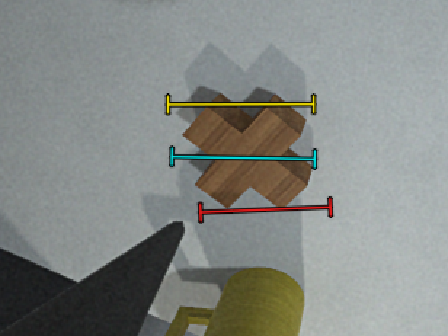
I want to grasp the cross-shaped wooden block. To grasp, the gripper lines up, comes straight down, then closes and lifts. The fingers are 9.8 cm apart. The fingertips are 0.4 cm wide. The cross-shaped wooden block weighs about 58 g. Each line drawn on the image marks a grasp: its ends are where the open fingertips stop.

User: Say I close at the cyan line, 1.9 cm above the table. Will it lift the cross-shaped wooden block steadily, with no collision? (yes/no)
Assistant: yes
